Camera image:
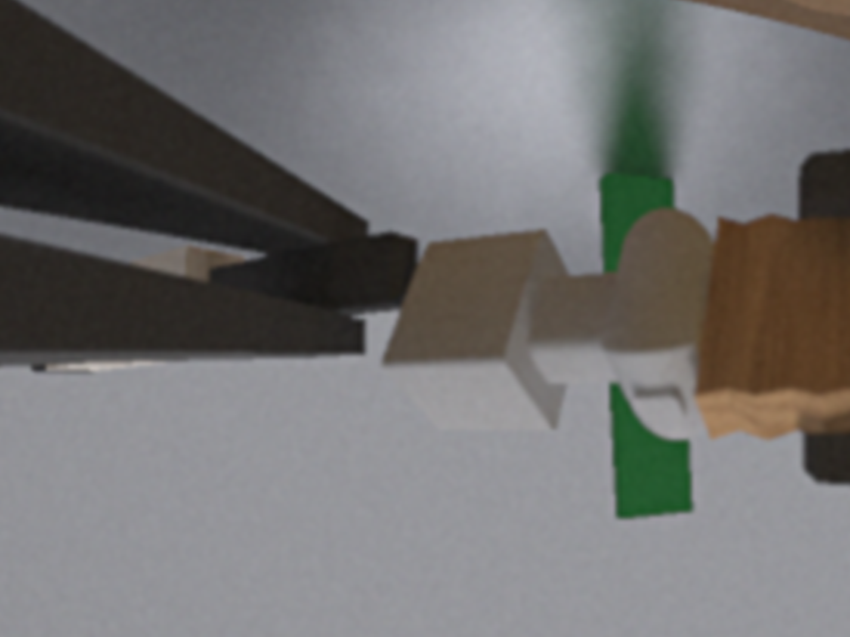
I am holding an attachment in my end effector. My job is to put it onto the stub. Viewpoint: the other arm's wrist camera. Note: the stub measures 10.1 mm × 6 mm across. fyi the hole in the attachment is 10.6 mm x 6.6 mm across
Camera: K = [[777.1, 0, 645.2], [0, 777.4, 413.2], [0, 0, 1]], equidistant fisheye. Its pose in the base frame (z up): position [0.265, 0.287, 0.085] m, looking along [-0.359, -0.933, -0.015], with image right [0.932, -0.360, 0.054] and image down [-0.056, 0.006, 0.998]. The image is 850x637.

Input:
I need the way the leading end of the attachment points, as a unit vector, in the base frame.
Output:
[-1.00, 0.06, -0.05]

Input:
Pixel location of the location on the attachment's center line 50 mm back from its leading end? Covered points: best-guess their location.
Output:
(802, 321)

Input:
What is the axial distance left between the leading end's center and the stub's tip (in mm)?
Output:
0.9 mm

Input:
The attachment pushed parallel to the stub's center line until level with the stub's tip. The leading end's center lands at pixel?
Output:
(428, 336)

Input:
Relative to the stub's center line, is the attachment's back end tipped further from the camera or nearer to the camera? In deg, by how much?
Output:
further, 3.5°

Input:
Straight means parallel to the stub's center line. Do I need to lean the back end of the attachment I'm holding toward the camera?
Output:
Yes.

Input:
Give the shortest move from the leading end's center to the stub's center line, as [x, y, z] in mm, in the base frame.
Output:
[0.4, 3.9, -8.9]

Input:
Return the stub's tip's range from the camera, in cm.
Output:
10.8 cm

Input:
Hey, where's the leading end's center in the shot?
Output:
(433, 336)

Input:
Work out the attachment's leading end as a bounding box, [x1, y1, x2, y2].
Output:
[377, 238, 478, 433]

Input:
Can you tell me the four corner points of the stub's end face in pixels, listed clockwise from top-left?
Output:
(406, 241), (419, 245), (418, 295), (404, 293)

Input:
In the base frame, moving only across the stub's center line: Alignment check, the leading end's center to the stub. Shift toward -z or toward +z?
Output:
-z

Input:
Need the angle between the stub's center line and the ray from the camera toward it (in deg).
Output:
52.4°

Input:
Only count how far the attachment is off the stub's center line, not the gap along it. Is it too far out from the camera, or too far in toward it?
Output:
Too far out from the camera, 2.2 mm.

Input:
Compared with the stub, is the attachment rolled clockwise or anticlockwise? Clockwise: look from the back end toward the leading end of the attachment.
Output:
clockwise

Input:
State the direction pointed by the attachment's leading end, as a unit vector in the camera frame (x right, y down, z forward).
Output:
[-0.95, 0.00, 0.30]

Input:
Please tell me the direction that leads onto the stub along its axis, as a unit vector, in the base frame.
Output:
[-1.00, 0.00, -0.04]

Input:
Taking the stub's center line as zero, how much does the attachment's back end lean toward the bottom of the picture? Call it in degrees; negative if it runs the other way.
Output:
+1.3

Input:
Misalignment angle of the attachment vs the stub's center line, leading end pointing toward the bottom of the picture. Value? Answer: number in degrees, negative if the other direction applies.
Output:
-1.3

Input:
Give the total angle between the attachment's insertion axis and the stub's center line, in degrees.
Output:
3.7°
